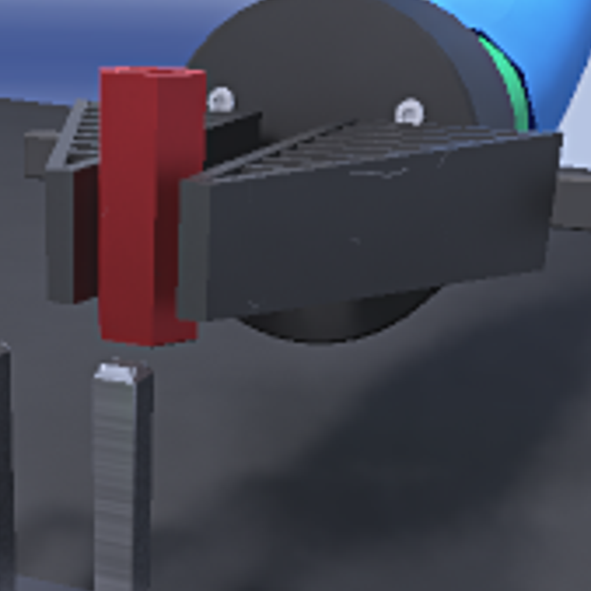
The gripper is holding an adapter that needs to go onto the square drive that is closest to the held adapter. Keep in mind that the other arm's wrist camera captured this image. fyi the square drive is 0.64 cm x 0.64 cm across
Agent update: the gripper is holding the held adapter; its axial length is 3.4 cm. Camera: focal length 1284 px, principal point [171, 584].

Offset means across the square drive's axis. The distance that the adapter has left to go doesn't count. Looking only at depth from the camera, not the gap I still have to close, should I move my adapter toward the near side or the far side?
Toward the near side.
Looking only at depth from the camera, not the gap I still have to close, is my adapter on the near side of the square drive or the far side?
It's on the far side.
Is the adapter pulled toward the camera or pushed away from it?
pushed
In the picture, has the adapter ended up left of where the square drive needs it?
No
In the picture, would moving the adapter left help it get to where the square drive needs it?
Yes
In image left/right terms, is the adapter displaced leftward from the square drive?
No
